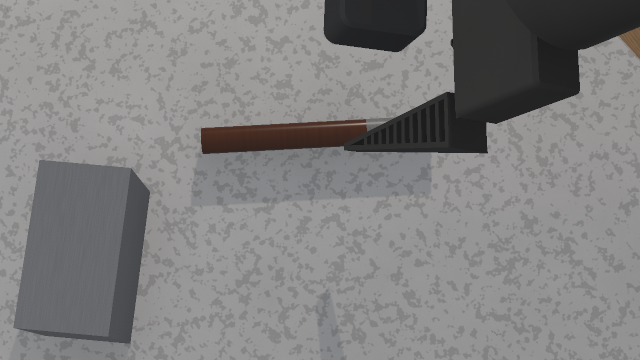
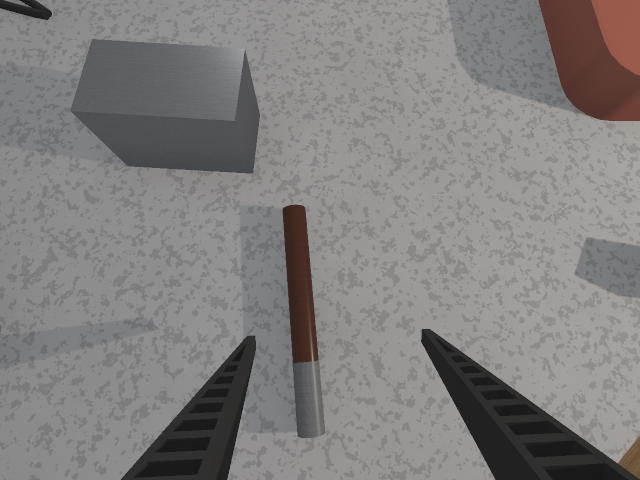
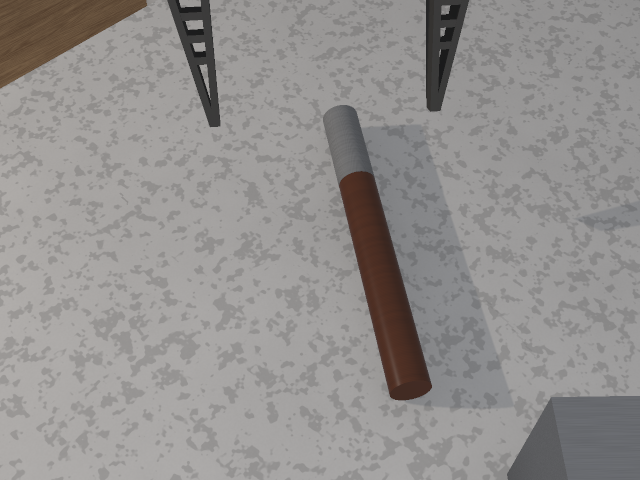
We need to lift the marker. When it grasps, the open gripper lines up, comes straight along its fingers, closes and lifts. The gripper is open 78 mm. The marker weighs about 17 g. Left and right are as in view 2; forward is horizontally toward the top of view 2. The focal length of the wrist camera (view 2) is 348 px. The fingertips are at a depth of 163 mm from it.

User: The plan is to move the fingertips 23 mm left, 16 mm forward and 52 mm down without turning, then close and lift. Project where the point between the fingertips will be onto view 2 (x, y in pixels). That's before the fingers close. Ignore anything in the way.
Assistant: [295, 313]

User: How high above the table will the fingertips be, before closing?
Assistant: 11 mm

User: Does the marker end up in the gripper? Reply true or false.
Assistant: true

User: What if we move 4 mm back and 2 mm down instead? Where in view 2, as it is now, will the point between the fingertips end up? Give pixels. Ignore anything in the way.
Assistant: [339, 348]

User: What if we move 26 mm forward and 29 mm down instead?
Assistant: [334, 292]

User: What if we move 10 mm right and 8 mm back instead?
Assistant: [361, 356]

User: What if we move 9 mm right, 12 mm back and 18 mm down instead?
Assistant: [354, 364]

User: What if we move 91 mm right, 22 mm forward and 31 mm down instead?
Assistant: [492, 299]

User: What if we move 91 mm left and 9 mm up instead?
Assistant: [135, 338]

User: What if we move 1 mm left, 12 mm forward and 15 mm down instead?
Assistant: [335, 314]

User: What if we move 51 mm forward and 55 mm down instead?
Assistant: [331, 260]
